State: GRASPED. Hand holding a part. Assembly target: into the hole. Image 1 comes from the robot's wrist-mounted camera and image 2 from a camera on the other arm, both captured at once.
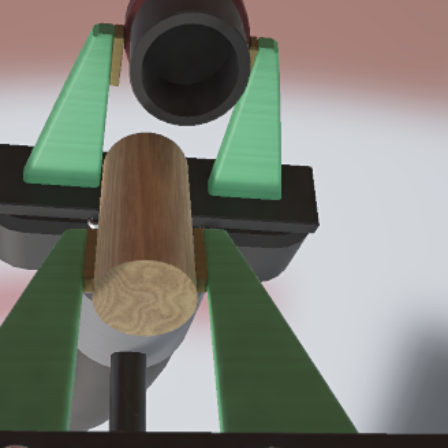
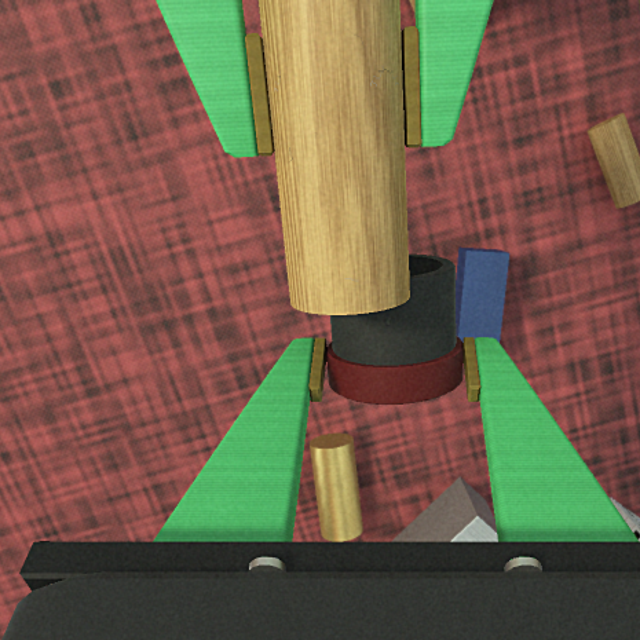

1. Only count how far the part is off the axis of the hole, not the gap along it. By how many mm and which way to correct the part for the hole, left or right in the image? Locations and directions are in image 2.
7.6 mm right

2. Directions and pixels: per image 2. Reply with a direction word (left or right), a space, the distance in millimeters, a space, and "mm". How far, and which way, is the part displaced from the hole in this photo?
left 7.6 mm

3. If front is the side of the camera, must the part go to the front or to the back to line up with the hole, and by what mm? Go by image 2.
To the back, 24.4 mm.

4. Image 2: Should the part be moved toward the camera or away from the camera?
away from the camera

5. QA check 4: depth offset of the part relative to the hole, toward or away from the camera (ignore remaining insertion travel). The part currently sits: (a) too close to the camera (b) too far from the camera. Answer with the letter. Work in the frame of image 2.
a
